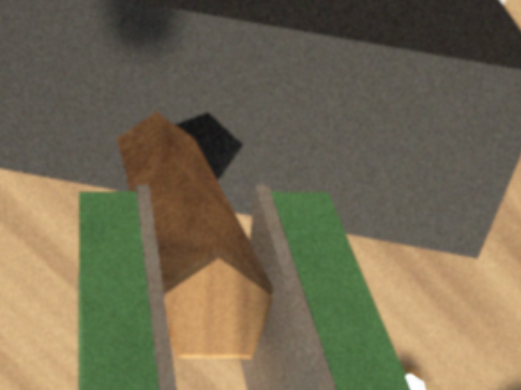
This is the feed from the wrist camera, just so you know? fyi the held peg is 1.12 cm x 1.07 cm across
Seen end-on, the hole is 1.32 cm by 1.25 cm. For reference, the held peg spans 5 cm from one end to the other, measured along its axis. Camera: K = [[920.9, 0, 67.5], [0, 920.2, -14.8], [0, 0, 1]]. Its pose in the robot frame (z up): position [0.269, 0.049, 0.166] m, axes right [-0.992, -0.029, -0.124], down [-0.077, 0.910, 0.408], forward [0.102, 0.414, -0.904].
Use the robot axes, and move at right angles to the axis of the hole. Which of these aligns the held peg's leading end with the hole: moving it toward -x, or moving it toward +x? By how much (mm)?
-x, 7 mm
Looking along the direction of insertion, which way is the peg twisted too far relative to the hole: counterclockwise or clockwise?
counterclockwise
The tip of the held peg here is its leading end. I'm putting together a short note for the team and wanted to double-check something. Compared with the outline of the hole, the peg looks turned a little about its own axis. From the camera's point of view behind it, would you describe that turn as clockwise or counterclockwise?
Counterclockwise
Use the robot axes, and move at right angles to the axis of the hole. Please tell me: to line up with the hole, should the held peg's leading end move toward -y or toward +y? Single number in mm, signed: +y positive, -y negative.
+7
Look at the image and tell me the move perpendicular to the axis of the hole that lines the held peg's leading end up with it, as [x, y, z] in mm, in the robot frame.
[-7.1, 6.8, 0.0]
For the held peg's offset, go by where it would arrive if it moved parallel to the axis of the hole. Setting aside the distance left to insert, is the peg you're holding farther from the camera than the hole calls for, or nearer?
Nearer
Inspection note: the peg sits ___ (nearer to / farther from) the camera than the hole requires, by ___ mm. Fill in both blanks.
Nearer to, 7 mm
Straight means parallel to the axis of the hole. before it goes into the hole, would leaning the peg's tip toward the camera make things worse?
no
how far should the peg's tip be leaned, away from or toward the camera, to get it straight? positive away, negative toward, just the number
-18°
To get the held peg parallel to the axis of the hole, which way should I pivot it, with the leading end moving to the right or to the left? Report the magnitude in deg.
Right, 8°
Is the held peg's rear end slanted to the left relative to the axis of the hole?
No
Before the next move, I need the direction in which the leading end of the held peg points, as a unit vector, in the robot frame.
[0.13, 0.31, -0.94]
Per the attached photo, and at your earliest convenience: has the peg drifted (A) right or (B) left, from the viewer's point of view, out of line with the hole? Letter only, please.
B
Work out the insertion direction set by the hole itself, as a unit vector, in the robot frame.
[0.00, 0.00, -1.00]
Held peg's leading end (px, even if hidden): (154, 149)
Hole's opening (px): (199, 148)
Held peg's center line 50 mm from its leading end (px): (216, 311)
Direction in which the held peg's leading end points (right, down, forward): [-0.02, -0.12, 0.99]
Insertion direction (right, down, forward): [0.12, -0.41, 0.90]
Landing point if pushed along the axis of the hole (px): (157, 107)
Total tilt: 19°
